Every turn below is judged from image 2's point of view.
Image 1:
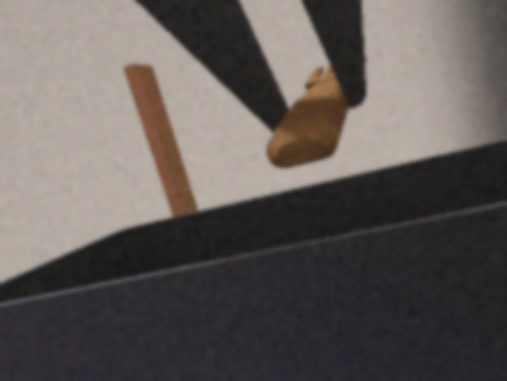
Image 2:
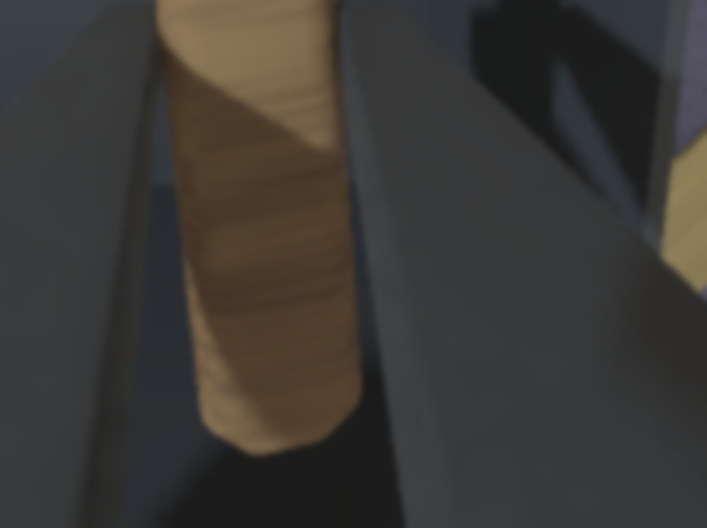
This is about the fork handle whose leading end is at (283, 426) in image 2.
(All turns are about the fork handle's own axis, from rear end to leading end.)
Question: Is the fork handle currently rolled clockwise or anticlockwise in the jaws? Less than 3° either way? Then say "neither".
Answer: anticlockwise

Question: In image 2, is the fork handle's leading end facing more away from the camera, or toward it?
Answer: away

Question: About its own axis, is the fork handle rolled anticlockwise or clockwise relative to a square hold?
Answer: anticlockwise
